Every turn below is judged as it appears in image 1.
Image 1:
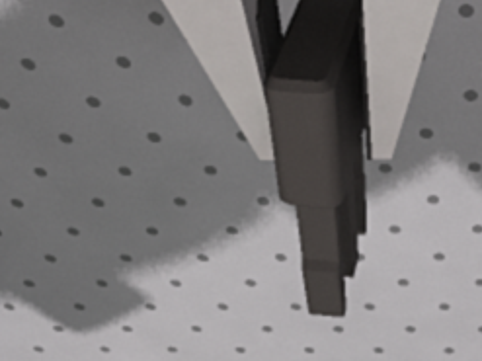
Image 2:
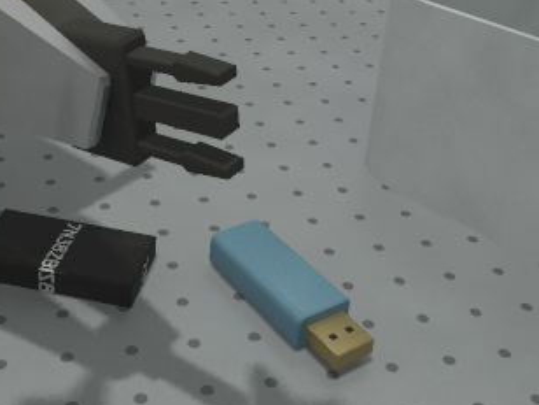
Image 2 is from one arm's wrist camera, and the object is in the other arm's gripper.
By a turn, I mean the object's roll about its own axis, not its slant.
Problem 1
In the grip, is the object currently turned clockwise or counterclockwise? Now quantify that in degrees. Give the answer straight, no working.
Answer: Clockwise, 9°
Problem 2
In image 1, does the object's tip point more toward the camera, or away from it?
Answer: Away
